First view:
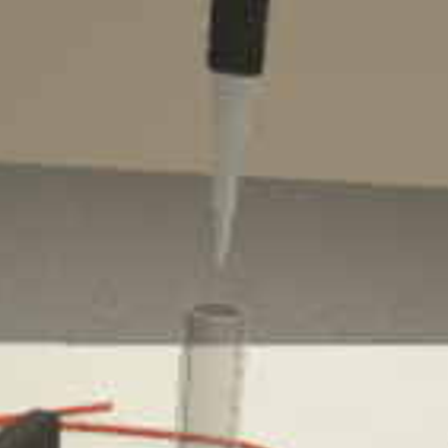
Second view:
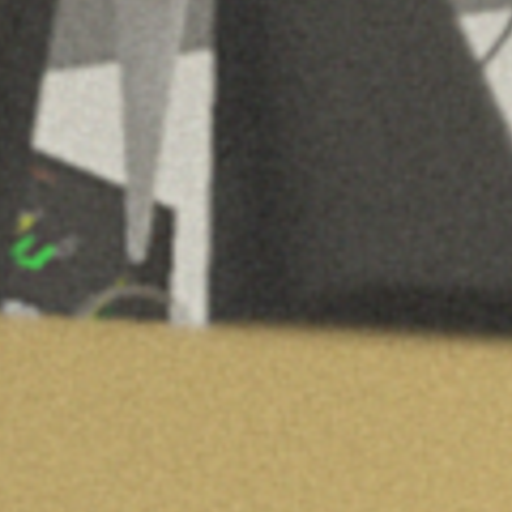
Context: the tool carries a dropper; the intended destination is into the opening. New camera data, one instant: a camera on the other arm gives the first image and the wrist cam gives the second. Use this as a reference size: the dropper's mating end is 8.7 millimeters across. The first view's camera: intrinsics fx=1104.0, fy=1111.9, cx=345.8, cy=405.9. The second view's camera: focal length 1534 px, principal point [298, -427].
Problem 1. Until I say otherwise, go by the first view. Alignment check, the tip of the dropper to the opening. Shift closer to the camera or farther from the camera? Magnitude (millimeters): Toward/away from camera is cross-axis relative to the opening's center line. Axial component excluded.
0.0 mm
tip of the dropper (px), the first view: [220, 263]
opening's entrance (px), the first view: [216, 309]
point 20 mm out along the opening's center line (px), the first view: [223, 216]
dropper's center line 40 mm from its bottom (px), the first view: [235, 65]
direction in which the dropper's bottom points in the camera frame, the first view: [-0.11, 0.93, 0.35]
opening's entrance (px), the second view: [132, 327]
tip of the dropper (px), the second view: [136, 256]
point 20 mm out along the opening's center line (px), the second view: [140, 183]
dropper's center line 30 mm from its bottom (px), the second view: [149, 28]
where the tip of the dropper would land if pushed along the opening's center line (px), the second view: [132, 327]
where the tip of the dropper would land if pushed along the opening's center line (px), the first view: [216, 309]
